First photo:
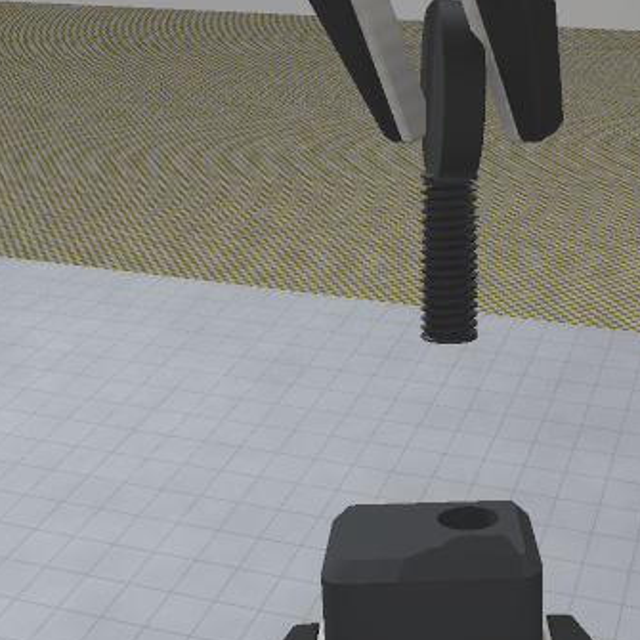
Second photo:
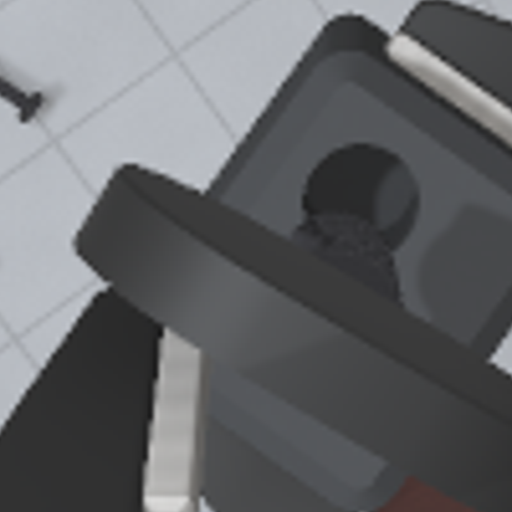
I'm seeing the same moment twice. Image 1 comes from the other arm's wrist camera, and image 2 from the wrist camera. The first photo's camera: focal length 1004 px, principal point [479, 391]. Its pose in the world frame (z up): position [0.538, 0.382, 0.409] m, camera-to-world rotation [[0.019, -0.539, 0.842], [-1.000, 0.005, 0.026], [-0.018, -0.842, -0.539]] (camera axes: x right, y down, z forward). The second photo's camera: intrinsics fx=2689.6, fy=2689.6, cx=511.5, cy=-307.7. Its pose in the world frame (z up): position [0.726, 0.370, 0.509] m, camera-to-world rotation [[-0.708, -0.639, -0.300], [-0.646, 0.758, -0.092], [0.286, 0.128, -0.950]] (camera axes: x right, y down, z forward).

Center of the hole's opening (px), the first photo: [468, 518]
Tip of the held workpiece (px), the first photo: [449, 338]
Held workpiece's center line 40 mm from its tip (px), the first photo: [449, 25]
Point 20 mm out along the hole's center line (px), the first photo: [466, 381]
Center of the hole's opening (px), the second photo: [361, 202]
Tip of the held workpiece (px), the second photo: [334, 271]
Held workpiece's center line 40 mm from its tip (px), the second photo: [340, 369]
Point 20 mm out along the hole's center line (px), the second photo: [362, 237]
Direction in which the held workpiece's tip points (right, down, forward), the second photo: [-0.07, 0.09, 0.99]
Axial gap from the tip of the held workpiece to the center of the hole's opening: 26 mm
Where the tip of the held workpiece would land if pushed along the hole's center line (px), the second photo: [337, 221]
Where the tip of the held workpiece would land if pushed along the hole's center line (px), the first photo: [452, 516]
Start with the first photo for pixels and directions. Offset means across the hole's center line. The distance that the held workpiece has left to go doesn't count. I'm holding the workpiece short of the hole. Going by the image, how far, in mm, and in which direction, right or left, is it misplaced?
2 mm, left
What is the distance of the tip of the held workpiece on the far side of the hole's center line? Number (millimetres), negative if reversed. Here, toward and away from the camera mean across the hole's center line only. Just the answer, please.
1
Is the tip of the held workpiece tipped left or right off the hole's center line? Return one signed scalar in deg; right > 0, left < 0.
-1
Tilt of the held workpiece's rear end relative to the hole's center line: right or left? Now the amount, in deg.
Right, 1°
